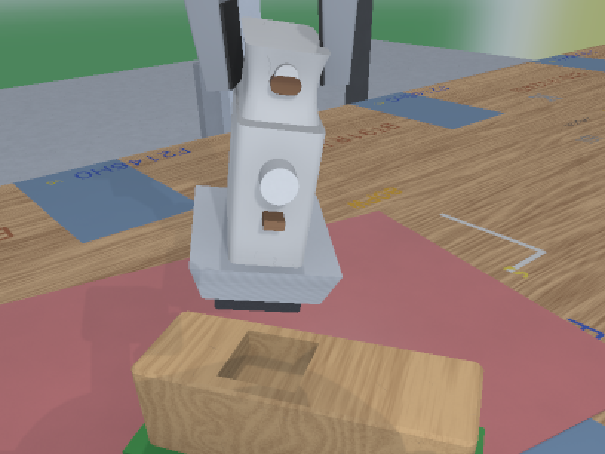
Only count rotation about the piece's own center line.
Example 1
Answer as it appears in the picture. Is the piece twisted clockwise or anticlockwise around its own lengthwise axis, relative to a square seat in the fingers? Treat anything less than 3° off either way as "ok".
Anticlockwise
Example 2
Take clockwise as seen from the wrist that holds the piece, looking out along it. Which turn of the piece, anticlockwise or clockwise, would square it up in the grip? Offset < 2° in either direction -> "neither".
Clockwise
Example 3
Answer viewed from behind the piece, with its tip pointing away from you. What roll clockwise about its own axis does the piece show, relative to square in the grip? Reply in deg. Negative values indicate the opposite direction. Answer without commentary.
-12
